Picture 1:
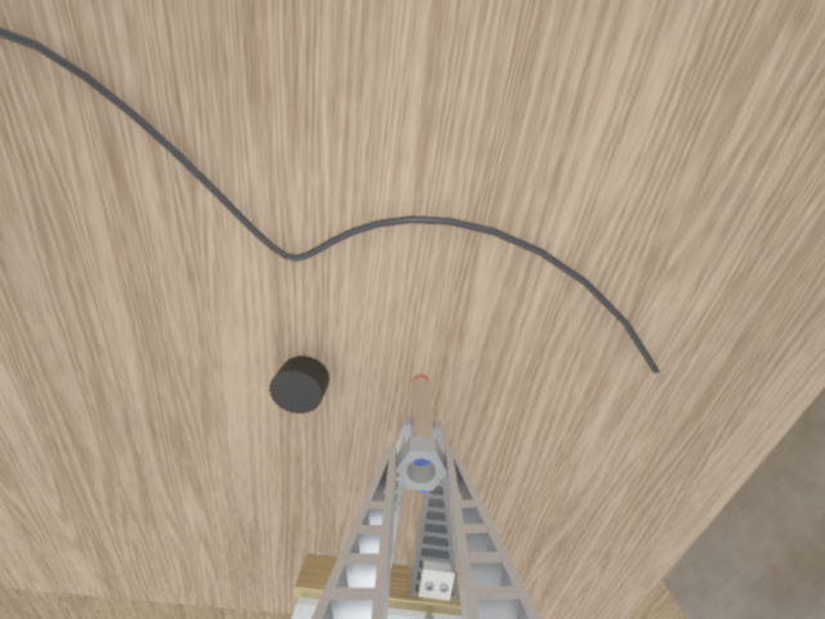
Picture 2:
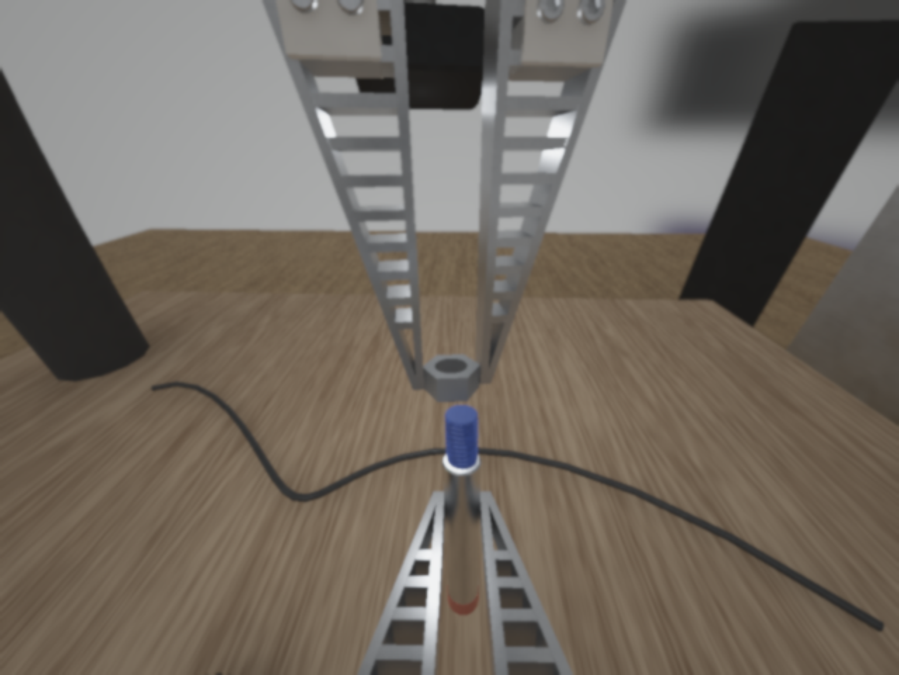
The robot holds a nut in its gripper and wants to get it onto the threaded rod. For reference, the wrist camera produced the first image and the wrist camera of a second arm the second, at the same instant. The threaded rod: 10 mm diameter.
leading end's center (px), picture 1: [421, 454]
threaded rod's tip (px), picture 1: [424, 482]
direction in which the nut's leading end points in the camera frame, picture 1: [0.01, -0.22, 0.98]
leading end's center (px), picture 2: [451, 388]
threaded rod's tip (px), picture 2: [461, 413]
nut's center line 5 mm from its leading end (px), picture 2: [451, 375]
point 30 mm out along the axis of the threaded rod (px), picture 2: [460, 316]
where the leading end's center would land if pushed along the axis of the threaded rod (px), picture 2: [451, 389]
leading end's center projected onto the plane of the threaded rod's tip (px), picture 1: [421, 453]

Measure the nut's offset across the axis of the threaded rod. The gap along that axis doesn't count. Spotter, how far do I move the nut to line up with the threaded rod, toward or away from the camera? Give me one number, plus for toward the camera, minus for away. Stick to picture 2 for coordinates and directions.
+13.1 mm

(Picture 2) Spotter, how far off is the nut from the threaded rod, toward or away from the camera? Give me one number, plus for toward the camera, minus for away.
-13.1 mm

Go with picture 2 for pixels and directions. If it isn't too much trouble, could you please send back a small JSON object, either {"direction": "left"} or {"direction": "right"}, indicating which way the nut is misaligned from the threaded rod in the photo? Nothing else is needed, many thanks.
{"direction": "left"}

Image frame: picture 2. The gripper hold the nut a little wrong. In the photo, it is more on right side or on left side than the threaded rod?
Left side
